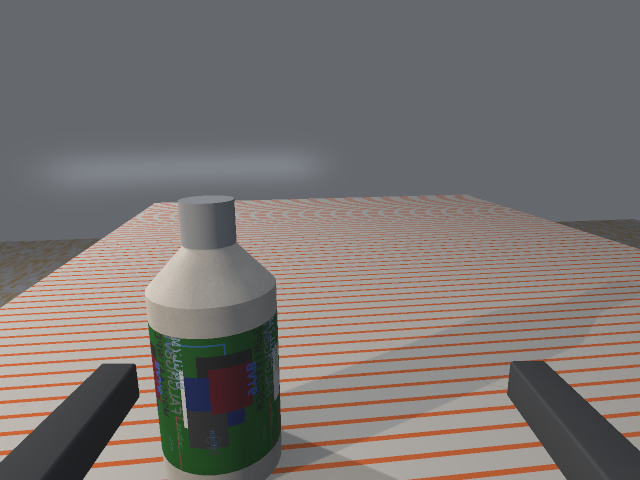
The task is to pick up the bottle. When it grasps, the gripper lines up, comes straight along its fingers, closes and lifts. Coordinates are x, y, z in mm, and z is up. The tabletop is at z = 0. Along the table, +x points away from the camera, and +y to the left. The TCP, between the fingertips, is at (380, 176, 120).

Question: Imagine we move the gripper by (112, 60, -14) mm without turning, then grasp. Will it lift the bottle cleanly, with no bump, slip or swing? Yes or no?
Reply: Yes

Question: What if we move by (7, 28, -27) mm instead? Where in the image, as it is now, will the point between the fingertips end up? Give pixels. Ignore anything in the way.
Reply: (229, 448)

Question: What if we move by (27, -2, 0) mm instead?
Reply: (329, 335)

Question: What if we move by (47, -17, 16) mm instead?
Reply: (369, 269)

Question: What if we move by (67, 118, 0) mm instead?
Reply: (42, 293)

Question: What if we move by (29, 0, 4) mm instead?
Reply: (322, 321)

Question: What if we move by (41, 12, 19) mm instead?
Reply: (288, 268)

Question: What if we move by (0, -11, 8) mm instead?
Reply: (364, 352)
